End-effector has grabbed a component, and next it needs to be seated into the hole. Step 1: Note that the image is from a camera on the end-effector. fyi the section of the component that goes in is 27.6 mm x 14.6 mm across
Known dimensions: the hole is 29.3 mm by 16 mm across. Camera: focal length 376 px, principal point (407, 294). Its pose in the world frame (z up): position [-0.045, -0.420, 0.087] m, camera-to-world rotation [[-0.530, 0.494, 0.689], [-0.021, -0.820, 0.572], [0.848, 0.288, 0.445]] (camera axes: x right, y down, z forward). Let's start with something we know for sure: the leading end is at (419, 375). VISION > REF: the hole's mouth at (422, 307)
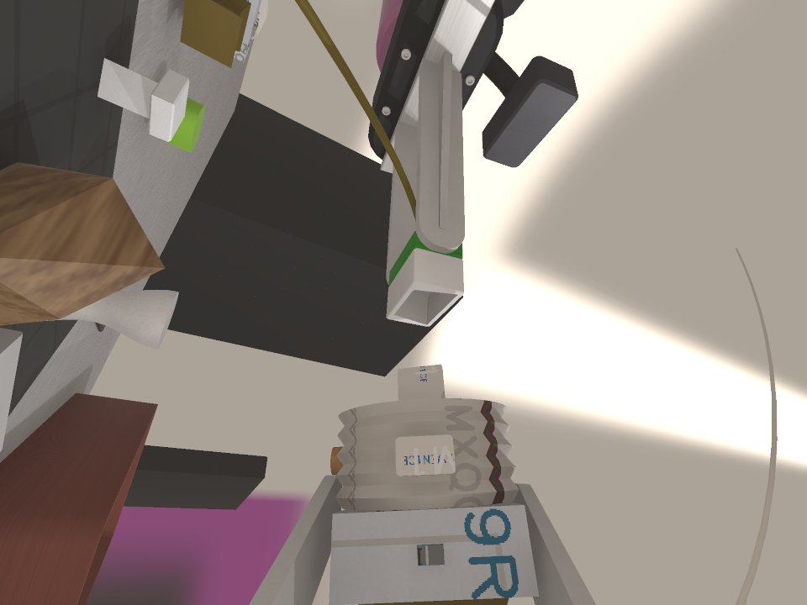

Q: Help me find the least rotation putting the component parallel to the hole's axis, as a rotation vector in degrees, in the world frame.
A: [5, 1, 0]
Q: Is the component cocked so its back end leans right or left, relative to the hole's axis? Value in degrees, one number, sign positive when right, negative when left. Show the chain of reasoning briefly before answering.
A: Leading end at (419, 375)
50 mm back along its center line: (429, 543)
If it were straight, that would be at (415, 544)
The difference has a component of 14.3 px right
At about 3.43 px/mm, that's 14.3 / 3.43 = 4.2 mm
Its back end leans asin(4.2 / 50) = 5° that way, so its leading end points left
Answer: 5
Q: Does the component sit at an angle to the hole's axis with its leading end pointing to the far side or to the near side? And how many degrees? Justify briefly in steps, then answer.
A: If it were straight, the component would be seen about 73° from end-on
It's seen about 76° from end-on
Its back end leans 76 - 73 = 3° to the far side, so its leading end points to the near side
Answer: 3° to the near side
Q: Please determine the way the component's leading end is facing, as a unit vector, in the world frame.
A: [-0.11, 0.99, -0.10]
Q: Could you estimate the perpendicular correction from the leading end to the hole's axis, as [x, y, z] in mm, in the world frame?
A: [0.0, 0.0, 0.3]
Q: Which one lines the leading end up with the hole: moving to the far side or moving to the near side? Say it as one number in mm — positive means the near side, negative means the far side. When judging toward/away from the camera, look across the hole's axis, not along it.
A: -0.2
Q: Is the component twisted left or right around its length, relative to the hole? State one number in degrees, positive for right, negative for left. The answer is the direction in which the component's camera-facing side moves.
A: -23
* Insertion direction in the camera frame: [0.04, -0.87, 0.49]
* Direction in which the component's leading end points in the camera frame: [-0.04, -0.89, 0.45]
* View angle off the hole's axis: 63°
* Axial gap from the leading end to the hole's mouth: 27.3 mm
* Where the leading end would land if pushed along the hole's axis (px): (421, 306)
